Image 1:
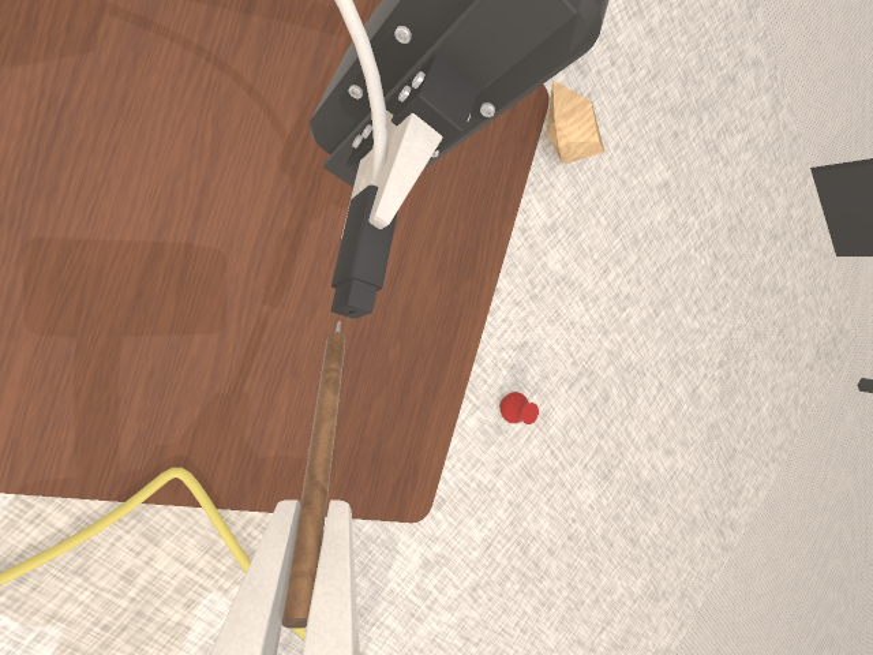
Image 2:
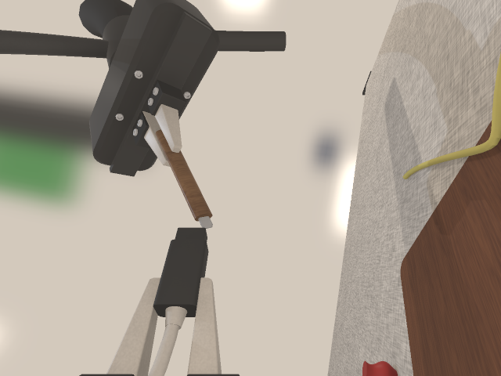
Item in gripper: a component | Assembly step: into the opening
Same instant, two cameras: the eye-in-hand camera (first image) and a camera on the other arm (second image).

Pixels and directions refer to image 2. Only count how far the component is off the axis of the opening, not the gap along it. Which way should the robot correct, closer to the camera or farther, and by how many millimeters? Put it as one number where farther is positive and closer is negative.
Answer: +2.2 mm

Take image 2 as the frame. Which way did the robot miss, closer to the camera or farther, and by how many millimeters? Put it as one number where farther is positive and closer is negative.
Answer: -2.2 mm

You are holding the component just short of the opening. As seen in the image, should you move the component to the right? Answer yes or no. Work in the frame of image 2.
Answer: No

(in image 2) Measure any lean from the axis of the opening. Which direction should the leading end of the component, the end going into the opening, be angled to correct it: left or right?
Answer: left

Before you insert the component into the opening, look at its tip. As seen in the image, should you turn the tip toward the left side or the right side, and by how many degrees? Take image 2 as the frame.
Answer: The left side, 28 degrees
